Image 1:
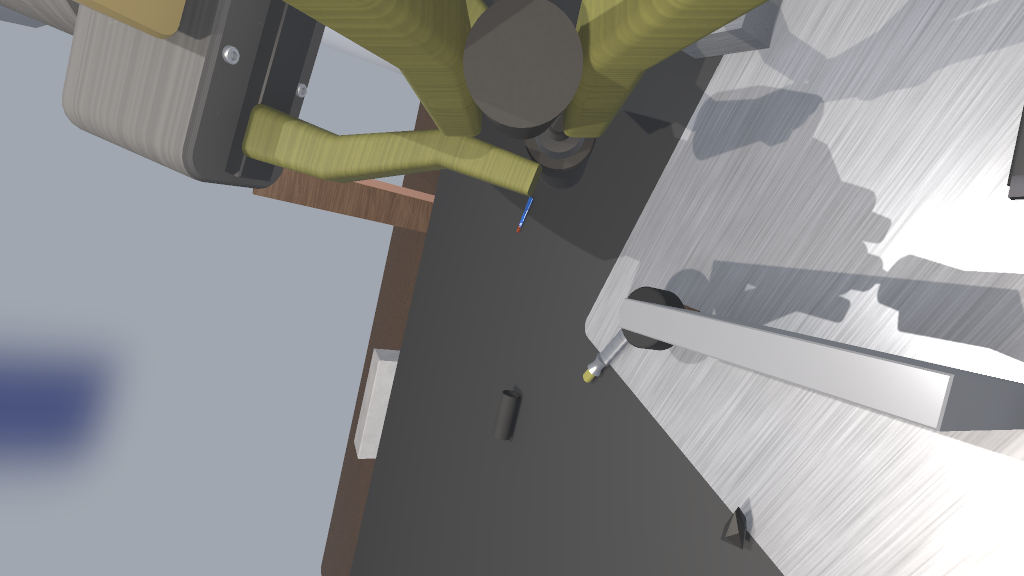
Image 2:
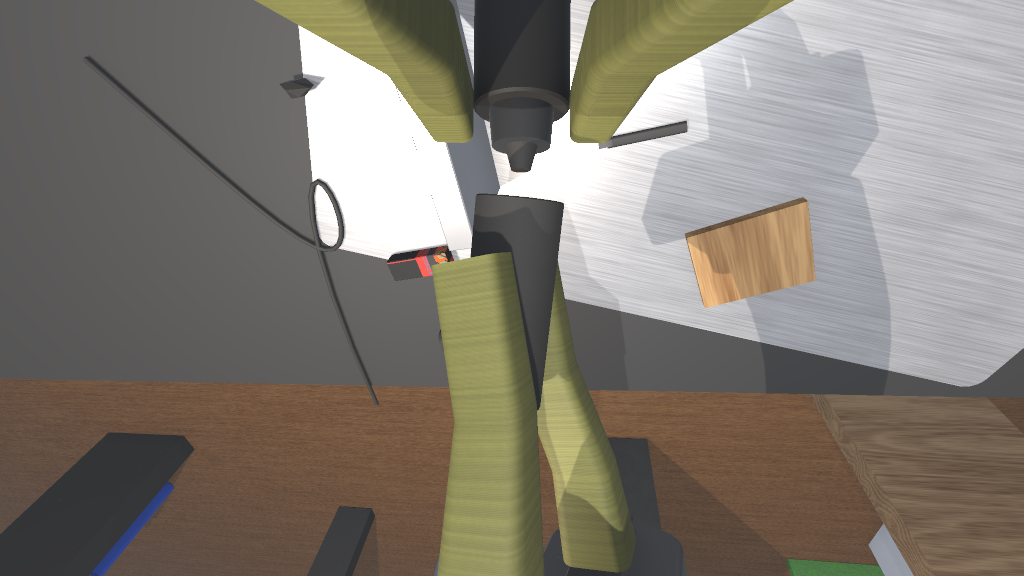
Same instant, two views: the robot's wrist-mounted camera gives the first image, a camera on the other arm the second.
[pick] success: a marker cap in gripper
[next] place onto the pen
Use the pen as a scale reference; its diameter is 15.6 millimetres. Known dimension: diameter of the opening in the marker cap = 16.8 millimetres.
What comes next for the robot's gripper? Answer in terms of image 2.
Tilt the marker cap's rear end 5° right and 8° to the near side, pivoting on its leading end. Move the marker cap 10.3 mm to the far side. Then push it straight on.

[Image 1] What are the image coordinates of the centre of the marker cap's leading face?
(522, 101)

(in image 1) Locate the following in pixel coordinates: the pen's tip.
(559, 123)

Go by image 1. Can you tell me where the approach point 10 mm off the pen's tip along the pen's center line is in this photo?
(559, 114)

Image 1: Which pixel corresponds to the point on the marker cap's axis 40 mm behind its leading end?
(522, 71)

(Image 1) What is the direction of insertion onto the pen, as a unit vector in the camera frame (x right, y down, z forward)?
[0.12, -0.15, 0.98]

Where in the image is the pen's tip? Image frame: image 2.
(520, 170)

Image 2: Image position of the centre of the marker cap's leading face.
(520, 198)

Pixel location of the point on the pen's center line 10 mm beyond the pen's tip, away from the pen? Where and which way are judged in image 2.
(520, 211)

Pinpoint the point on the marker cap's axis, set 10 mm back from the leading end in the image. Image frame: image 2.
(515, 245)

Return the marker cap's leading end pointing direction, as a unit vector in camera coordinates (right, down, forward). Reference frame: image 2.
[0.10, -0.98, -0.15]

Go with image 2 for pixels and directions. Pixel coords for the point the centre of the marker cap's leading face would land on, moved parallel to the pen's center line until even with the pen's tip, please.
(520, 157)

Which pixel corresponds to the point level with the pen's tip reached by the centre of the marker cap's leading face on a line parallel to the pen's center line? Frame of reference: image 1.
(525, 109)

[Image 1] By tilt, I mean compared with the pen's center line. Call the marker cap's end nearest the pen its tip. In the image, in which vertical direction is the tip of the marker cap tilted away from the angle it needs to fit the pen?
Up

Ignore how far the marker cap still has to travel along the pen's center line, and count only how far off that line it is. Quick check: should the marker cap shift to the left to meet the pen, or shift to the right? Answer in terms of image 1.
It should shift to the right.

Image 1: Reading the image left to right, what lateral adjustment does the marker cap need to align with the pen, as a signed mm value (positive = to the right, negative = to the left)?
+9.6 mm
